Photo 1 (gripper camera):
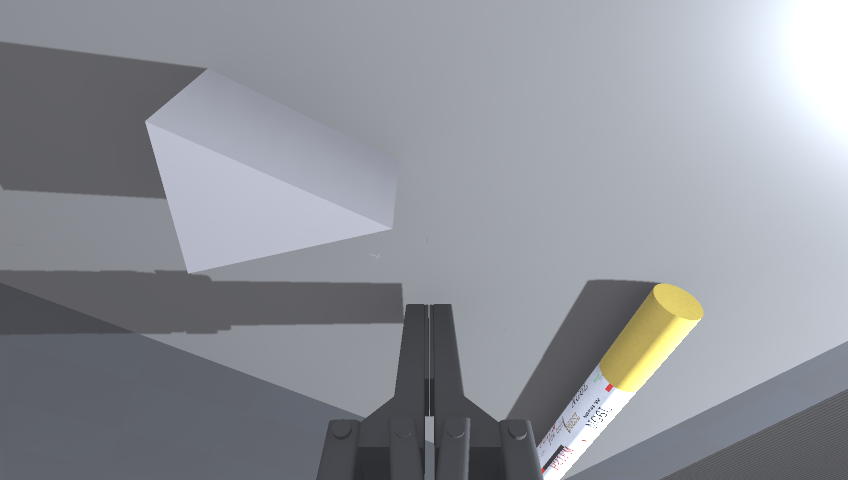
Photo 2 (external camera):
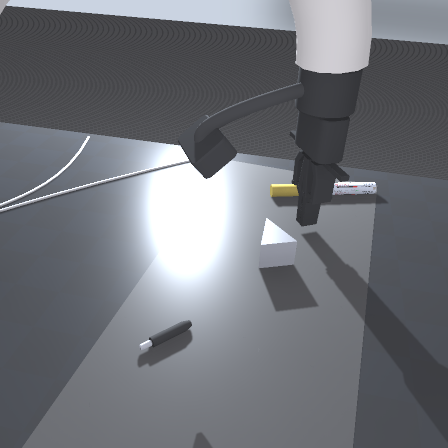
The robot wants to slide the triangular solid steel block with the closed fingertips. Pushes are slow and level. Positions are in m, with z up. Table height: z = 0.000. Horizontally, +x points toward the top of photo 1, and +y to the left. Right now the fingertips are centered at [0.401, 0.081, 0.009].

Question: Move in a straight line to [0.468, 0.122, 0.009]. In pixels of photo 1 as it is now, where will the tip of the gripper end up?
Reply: [264, 140]

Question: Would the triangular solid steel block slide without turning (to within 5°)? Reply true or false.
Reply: false
